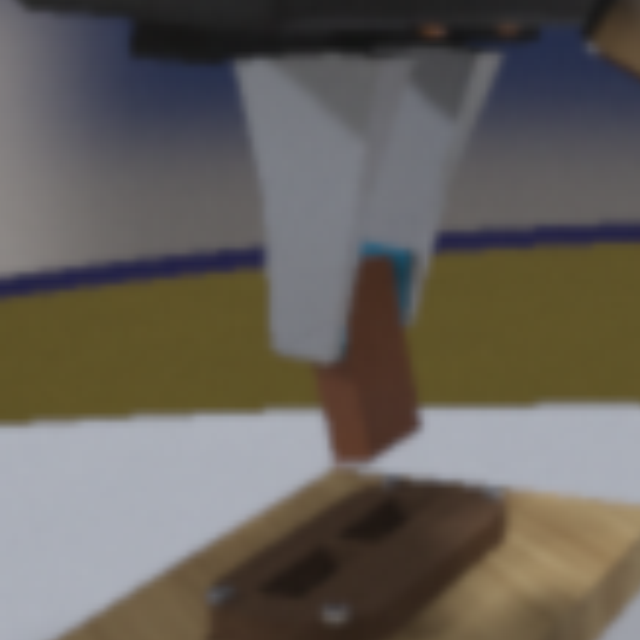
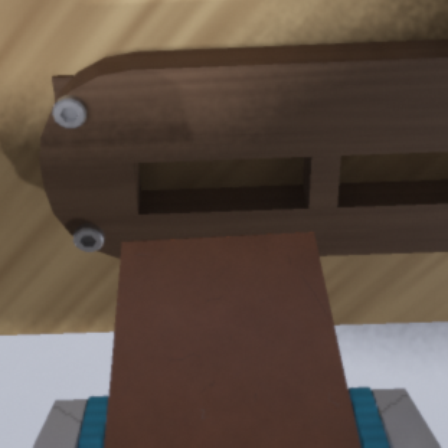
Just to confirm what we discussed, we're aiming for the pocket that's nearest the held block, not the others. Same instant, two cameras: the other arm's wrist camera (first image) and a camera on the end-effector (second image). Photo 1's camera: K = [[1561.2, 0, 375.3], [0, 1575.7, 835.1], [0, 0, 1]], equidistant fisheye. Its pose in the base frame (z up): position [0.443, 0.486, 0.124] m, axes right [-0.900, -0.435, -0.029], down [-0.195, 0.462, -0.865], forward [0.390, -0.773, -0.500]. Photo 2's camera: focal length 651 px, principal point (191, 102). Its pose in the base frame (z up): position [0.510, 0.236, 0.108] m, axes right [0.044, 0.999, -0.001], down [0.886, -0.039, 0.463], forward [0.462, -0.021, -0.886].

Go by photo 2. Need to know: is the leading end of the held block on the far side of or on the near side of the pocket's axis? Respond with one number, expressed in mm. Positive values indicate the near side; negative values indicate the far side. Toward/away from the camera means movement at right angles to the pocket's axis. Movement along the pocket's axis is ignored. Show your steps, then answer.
Photo 2: leading end at (218, 255), pocket at (222, 186)
Photo 1: leading end at (379, 447), pocket at (384, 519)
Let g be the gap along the axis, d the offset away from photo 2's camera, and s the offset to the right in photo 2
s ≈ -1.1 mm
In photo 2 it looks 8.5 mm out along the axis: 0.57 g + 0.82 d + 0.01 s = 8.5
In photo 1 it looks 13.1 mm out along the axis: 0.95 g + 0.13 d - 0.29 s = 13.1
Solving: g = 13.3 mm, d = 1.1 mm
=> -1.1
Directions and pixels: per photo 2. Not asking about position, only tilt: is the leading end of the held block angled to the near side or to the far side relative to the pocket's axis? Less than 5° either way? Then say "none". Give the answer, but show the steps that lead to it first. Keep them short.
If it were straight, the held block would be seen about 41° from end-on
It's seen about 51° from end-on
Its tail end leans 51 - 41 = 10° to the far side, so its leading end points to the near side
=> Near side
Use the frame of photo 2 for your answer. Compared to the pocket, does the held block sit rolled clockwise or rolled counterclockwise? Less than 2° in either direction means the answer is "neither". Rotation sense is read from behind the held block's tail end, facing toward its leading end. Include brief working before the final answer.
Across its leading end, its midline runs from (125, 260) to (312, 250)
Matched to the pocket, that would run from (125, 259) to (312, 251)
So it's rolled about 1° counterclockwise
=> neither
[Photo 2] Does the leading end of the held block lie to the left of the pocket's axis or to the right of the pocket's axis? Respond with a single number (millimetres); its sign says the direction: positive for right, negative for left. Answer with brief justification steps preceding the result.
Leading end at (218, 255), pocket at (222, 186)
Gap along the axis ≈ 13.3 mm
Pushed straight in, it lands at (215, 193)
Its miss has a component of 7.9 px left
Scale that way ≈ 6.98 px/mm
Offset = 7.9 / 6.98 = 1.1 mm
=> -1.1
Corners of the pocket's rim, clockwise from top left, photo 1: (332, 537), (391, 497), (434, 502), (377, 543)
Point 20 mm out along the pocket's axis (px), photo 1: (381, 414)
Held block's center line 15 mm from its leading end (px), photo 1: (364, 368)
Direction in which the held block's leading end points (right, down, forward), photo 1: [0.19, 0.88, 0.43]
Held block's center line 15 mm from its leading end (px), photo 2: (225, 366)
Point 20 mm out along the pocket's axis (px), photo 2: (229, 286)
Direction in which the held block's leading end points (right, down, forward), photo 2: [-0.02, -0.61, 0.79]
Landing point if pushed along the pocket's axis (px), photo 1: (382, 516)
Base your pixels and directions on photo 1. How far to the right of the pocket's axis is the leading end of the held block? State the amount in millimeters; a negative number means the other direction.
-0.5
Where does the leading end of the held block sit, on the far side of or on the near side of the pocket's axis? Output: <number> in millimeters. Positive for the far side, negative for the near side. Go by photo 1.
1.5
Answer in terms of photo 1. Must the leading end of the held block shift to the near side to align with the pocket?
Yes
